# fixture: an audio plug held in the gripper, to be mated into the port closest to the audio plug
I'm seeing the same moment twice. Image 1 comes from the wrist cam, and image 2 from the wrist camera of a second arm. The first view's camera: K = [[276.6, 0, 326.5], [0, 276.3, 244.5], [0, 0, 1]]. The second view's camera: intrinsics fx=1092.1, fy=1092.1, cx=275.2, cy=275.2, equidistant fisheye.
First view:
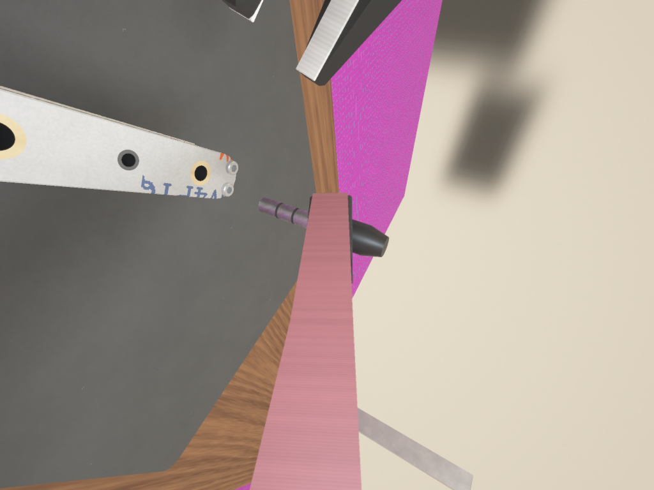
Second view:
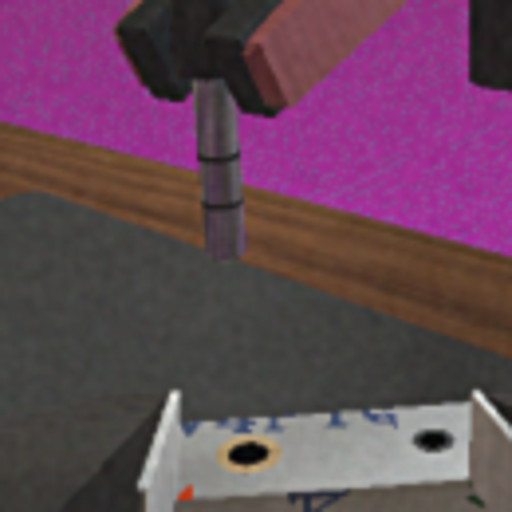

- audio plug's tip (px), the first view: (261, 204)
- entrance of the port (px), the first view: (200, 173)
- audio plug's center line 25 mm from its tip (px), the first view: (314, 222)
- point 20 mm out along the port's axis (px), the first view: (235, 185)
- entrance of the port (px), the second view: (248, 453)
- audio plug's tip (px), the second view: (226, 256)
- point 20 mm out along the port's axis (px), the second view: (238, 350)
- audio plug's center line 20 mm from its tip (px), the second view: (217, 134)
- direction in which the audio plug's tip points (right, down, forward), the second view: [0.05, 0.89, 0.45]
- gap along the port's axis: 3.46 cm
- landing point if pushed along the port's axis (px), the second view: (244, 441)
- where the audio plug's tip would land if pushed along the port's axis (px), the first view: (200, 182)

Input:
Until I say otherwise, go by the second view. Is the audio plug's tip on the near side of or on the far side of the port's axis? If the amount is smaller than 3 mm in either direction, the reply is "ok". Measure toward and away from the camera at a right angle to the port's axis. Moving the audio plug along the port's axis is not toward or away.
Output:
far side

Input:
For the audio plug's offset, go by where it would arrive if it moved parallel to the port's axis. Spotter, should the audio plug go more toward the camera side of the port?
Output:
Yes
